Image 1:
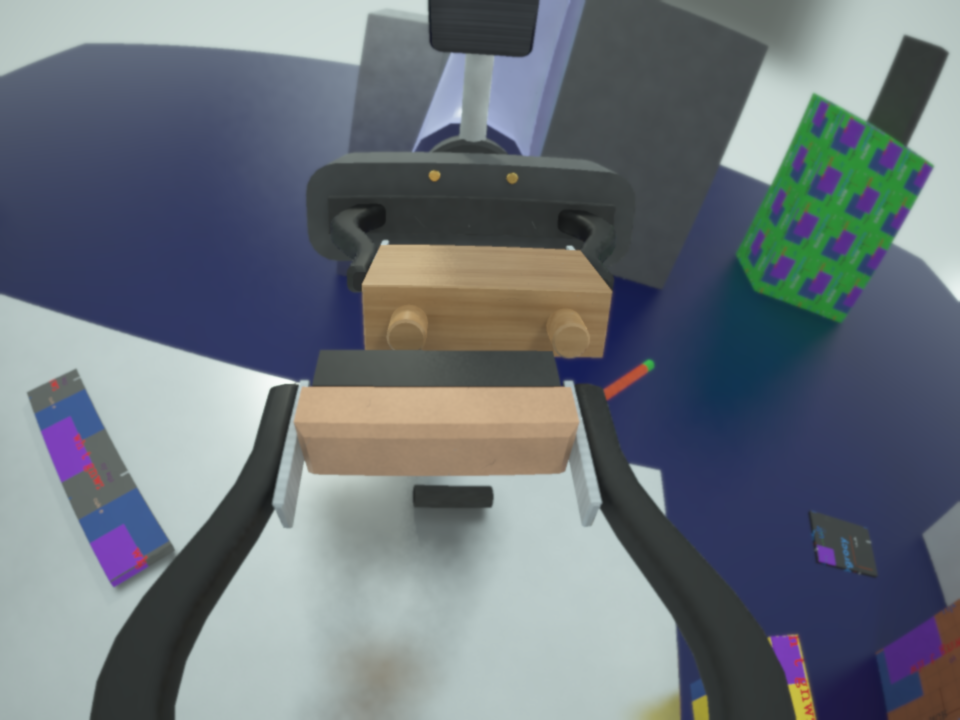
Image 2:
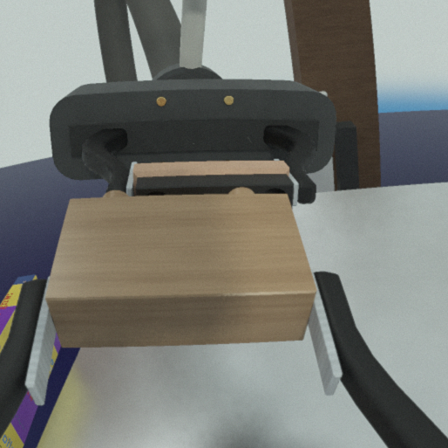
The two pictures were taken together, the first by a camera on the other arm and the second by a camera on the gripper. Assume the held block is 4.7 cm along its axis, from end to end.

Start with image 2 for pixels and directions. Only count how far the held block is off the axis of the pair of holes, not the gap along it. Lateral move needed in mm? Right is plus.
10.9 mm
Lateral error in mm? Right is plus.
-10.9 mm
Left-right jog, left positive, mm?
-10.9 mm
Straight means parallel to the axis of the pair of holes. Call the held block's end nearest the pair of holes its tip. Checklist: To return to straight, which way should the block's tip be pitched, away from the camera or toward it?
The tip should be pitched 15° away from the camera.
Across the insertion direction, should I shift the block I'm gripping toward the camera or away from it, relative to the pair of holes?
I should shift it away from the camera.
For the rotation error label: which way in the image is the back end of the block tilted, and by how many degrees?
Left, 4°
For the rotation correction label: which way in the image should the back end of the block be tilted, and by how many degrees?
Right, 4°
